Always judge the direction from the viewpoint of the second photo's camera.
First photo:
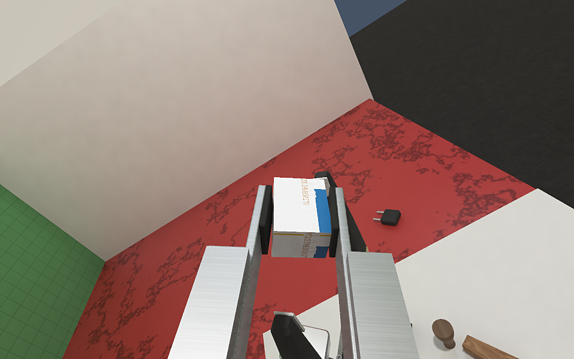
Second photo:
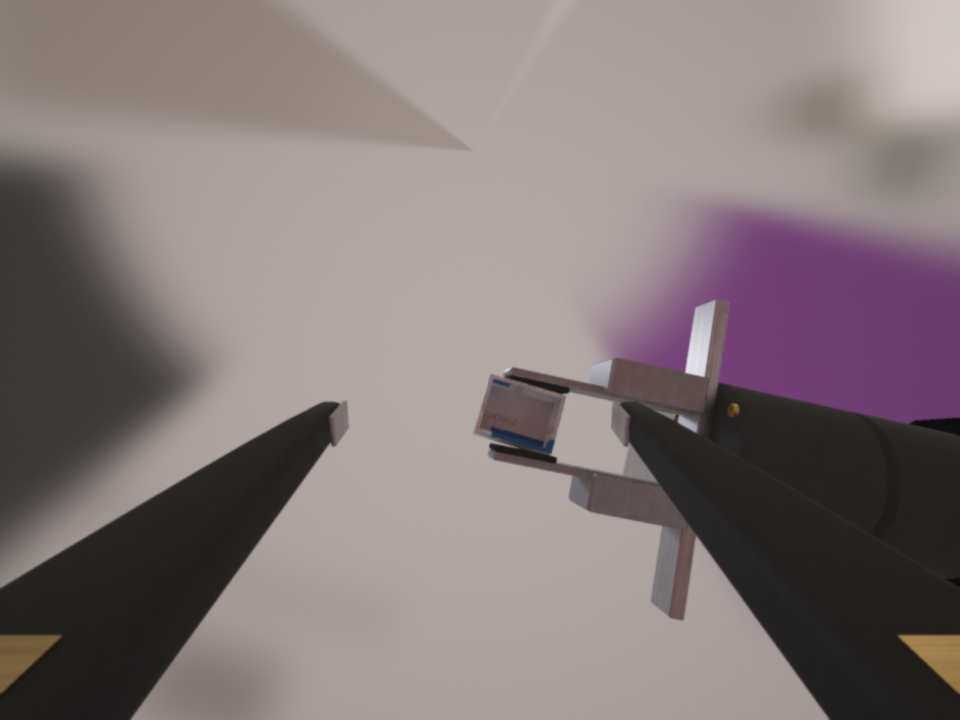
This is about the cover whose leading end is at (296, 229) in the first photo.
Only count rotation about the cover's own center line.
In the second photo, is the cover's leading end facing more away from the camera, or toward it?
toward
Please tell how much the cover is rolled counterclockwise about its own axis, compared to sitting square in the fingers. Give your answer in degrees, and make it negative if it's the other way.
-5
